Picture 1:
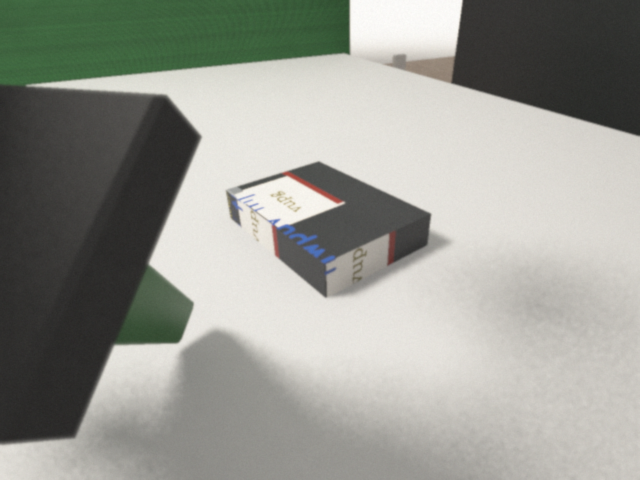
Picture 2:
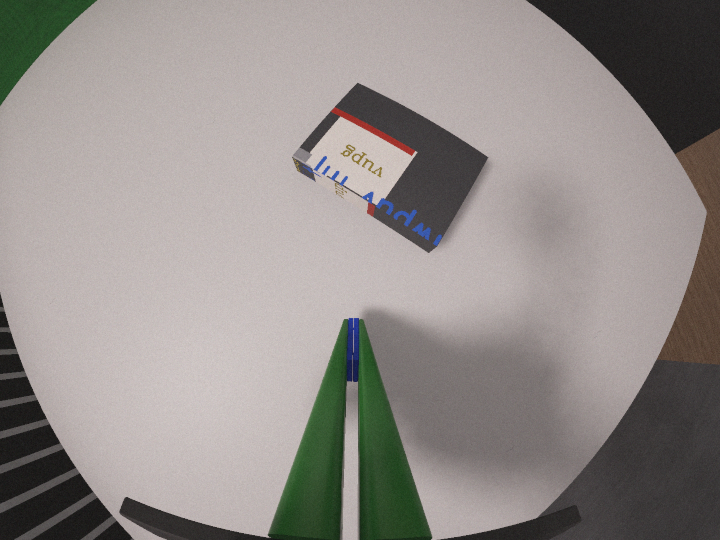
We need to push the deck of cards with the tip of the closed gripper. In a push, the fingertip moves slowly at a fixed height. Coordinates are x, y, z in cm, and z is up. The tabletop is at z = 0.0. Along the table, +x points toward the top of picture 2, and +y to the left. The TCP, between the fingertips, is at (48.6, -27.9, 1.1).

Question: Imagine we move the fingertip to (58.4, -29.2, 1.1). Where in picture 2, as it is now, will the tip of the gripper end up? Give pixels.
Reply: (378, 135)

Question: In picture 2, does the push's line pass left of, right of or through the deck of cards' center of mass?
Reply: Left of it

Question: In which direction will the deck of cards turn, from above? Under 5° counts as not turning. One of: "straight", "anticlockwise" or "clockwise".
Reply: clockwise

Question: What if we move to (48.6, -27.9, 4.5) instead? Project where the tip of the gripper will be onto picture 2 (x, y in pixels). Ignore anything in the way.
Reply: (353, 334)
